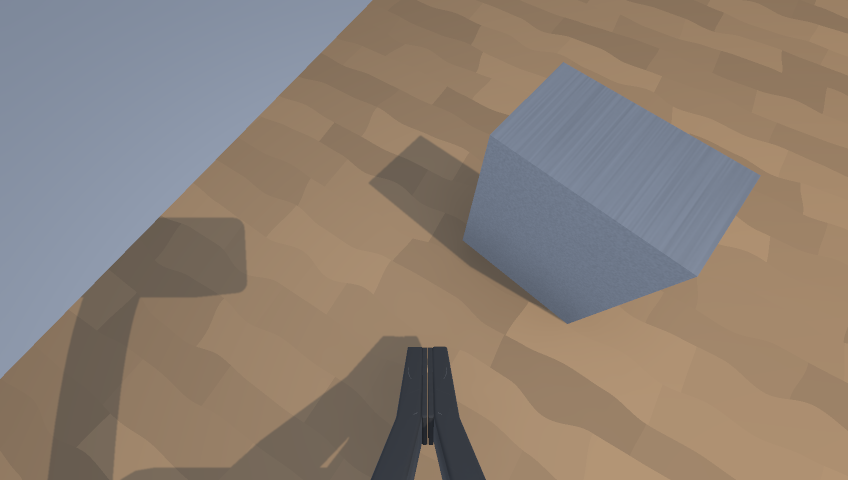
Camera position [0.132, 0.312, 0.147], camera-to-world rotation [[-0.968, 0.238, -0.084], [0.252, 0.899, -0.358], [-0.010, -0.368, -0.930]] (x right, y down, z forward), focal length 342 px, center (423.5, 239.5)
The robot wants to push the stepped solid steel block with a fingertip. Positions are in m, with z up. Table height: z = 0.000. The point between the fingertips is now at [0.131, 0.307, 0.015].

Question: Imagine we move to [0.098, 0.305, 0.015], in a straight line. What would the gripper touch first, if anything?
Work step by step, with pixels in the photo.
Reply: Path of the gripper's tip: [427, 360] to [510, 330]
Height above the table: 0.015 m to 0.015 m
Nothing is in the way.
Answer: Nothing
